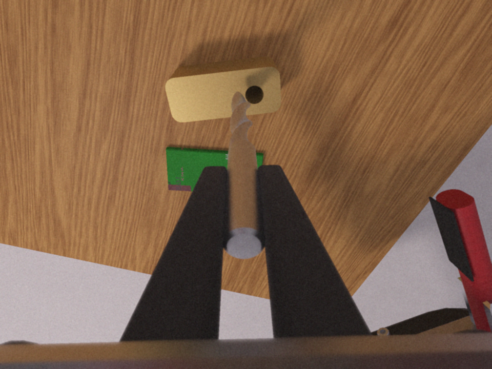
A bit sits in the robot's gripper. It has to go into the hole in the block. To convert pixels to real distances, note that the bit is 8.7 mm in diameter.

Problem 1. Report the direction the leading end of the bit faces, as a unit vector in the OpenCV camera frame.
[-0.02, -0.54, 0.84]
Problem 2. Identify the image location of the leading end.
[240, 99]
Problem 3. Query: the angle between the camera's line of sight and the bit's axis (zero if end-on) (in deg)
17.5 degrees
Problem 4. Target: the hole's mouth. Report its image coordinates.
[254, 94]
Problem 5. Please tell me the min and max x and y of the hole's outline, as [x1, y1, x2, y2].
[245, 85, 263, 104]
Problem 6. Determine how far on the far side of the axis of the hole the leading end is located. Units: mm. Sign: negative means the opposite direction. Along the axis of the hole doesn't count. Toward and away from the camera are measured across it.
-1.2
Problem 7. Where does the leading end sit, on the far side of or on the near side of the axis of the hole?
Near side
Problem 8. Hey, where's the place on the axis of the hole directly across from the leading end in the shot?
[255, 101]
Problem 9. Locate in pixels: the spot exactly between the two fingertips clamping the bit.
[242, 171]
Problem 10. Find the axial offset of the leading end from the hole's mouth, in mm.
9.5 mm
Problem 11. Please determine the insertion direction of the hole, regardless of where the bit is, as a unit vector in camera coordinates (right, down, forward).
[-0.02, -0.54, 0.84]
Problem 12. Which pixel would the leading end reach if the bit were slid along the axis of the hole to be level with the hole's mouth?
[240, 93]
